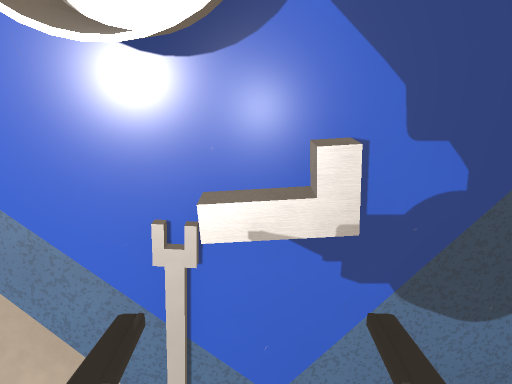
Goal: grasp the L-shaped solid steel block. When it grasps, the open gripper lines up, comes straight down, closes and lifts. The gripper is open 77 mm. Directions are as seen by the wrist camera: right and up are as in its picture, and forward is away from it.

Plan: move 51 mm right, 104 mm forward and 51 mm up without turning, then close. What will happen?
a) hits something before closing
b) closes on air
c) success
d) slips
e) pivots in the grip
c

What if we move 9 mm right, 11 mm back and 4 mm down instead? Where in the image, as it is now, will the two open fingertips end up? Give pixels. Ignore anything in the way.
[161, 344] and [404, 343]

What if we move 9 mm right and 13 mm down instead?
[171, 355] and [392, 355]

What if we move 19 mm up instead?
[145, 263] and [366, 263]
